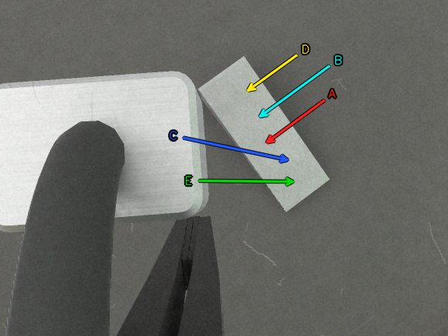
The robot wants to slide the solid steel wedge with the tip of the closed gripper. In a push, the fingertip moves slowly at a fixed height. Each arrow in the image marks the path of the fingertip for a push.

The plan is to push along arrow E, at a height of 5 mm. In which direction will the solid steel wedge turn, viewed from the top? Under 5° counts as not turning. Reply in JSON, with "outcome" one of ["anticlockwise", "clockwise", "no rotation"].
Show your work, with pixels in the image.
The push goes from (199, 180) to (292, 181).
In the image, it goes mostly right.
The center of mass is at (253, 121).
The push's line passes below the center of mass.
Pushing right, below the center of mass, turns it counterclockwise.
Answer: {"outcome": "anticlockwise"}
